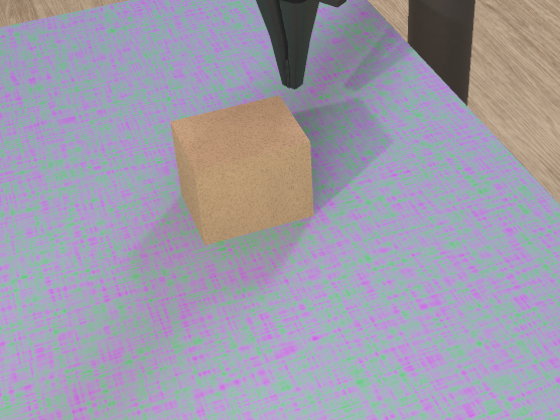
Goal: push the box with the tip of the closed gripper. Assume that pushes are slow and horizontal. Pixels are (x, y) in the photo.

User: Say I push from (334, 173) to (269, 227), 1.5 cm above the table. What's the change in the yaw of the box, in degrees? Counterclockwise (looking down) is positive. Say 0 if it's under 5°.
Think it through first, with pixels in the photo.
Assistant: In the photo, it goes mostly left.
The center of mass is at (242, 169). Projected to the push's height, it's at (245, 191).
The push's line passes below the center of mass.
Pushing left, below the center of mass, turns it clockwise.
Answer: -46
